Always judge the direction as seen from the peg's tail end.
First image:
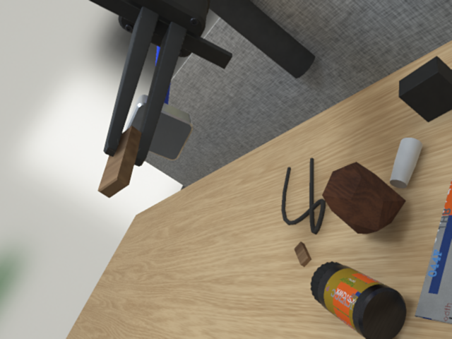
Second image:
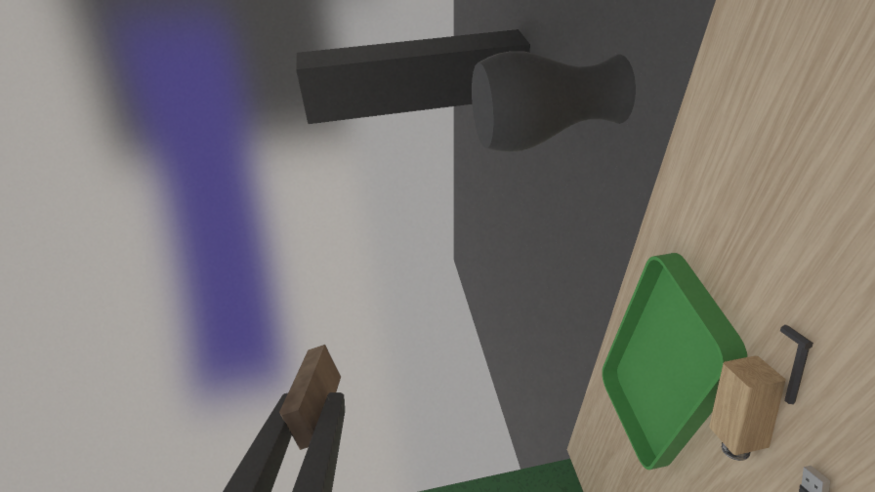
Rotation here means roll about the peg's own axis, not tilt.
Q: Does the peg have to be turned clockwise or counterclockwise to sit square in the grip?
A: Clockwise
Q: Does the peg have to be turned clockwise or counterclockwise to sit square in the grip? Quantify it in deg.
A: 20.1 deg clockwise
